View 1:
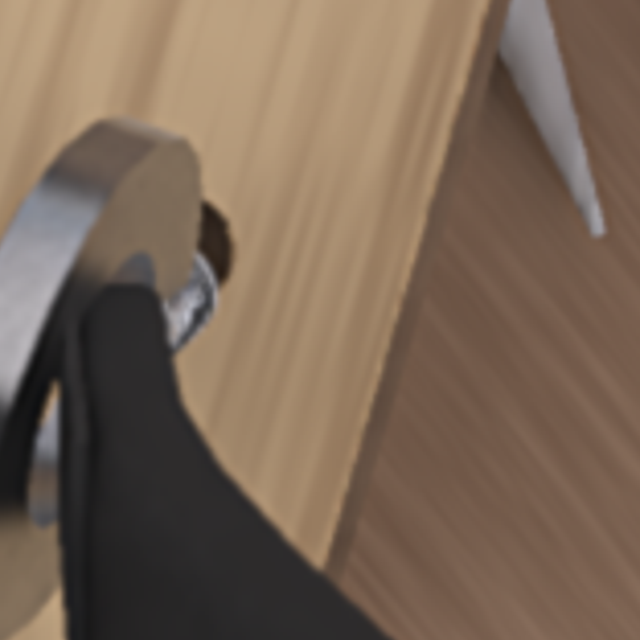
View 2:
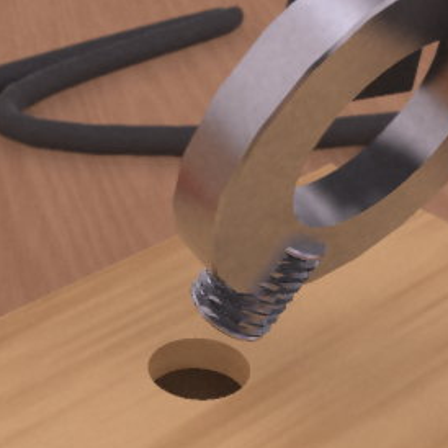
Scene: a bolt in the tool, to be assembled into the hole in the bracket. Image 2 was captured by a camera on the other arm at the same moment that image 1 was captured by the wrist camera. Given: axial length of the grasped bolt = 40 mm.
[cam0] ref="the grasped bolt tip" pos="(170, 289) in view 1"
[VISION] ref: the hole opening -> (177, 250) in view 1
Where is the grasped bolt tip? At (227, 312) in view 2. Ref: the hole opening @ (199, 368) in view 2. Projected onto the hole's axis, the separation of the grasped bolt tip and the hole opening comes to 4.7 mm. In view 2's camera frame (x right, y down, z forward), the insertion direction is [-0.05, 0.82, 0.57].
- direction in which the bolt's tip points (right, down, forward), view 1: [0.40, -0.16, 0.90]
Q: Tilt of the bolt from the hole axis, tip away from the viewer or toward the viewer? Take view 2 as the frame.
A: toward
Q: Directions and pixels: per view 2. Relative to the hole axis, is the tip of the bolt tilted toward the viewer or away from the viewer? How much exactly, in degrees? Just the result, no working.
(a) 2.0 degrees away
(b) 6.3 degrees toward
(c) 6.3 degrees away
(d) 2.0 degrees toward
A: d
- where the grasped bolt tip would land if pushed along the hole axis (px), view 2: (223, 355)
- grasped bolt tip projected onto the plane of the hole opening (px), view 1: (165, 286)
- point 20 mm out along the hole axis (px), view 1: (202, 257)
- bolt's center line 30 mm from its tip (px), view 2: (427, 35)
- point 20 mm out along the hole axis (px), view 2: (212, 169)
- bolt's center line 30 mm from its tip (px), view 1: (14, 414)
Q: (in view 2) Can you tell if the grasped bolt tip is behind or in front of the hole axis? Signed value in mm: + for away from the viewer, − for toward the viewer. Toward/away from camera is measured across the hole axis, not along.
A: +2.1
